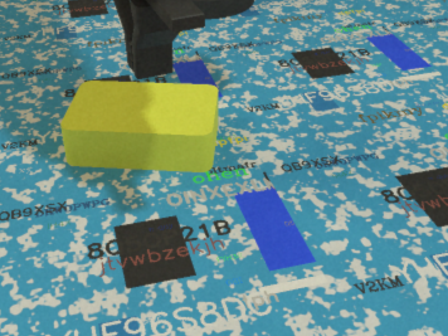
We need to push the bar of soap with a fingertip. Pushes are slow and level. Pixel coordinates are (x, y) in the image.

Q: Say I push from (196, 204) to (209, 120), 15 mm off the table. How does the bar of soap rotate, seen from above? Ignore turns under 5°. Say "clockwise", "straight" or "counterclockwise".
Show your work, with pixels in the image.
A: In the image, it goes mostly up.
The center of mass is at (143, 124).
The push's line passes right of the center of mass.
Pushing up, right of the center of mass, turns it counterclockwise.
Answer: counterclockwise
